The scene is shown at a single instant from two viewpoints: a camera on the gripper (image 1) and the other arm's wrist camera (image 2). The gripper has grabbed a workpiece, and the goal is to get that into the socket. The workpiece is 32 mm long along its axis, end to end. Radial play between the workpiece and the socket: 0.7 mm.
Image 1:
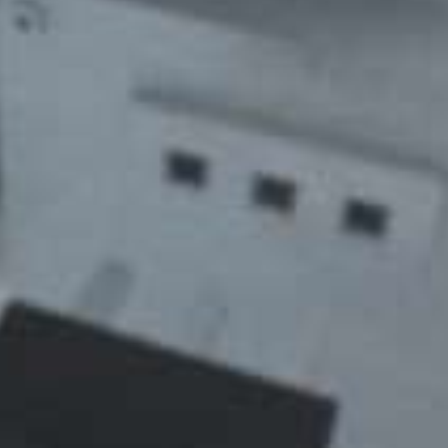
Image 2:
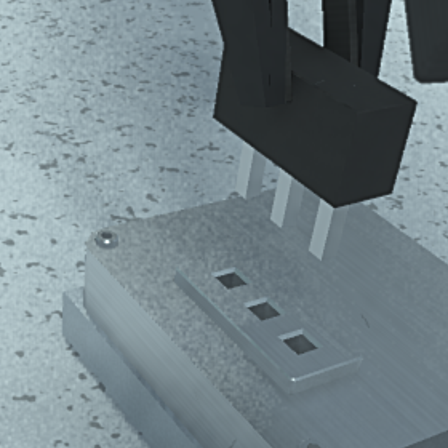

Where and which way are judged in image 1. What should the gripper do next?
Move the workpiece 1 mm right. Then guide it straight in.

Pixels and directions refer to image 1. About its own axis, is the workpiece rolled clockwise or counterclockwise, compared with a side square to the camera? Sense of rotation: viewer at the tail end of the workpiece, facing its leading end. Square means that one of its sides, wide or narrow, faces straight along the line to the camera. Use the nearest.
Counterclockwise

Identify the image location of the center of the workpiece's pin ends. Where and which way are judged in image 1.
[213, 301]

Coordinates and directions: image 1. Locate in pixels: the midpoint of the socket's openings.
[273, 196]

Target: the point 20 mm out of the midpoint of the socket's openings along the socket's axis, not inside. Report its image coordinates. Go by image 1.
[221, 297]

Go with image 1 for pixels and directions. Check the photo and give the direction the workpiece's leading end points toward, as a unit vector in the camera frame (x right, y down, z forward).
[0.37, -0.61, 0.70]

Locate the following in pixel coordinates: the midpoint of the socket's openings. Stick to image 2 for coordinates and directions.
[264, 308]

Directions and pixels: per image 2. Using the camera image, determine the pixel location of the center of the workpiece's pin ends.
[283, 221]

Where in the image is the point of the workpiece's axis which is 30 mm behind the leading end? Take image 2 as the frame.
[313, 75]

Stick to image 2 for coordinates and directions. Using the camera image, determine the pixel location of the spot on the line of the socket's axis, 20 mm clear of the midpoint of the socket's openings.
[281, 226]

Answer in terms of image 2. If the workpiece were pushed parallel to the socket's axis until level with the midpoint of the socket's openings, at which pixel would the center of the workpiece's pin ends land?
[264, 310]

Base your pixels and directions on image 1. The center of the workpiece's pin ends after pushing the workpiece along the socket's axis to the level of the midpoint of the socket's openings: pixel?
[269, 193]
